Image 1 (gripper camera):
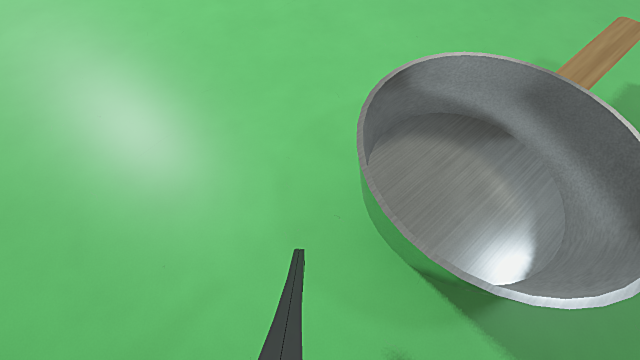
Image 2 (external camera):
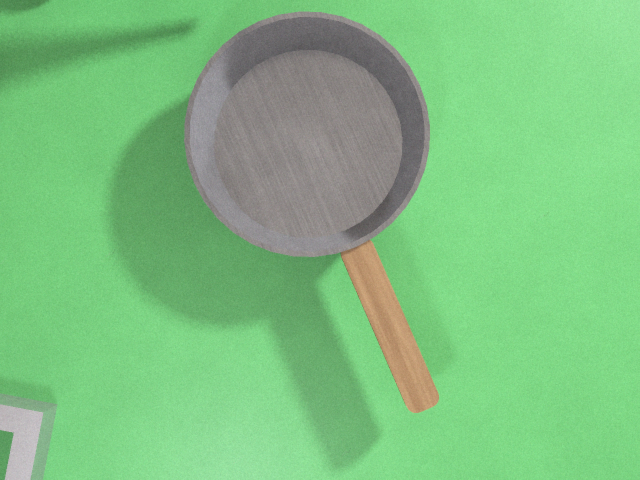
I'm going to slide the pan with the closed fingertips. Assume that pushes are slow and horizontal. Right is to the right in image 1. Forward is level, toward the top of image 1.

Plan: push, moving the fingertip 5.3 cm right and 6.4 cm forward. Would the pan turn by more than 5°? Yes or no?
Yes

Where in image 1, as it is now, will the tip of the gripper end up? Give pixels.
(398, 138)

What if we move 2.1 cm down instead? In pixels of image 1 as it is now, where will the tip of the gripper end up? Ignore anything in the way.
(302, 263)

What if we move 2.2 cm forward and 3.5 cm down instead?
(305, 229)
